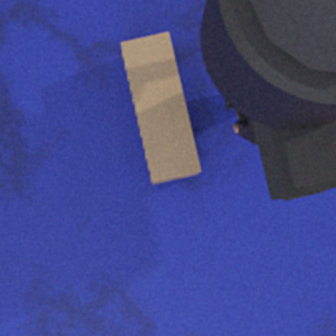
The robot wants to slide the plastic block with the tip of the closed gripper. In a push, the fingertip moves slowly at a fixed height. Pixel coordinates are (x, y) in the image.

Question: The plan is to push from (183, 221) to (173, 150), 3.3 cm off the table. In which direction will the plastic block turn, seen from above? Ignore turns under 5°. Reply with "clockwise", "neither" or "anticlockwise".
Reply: neither
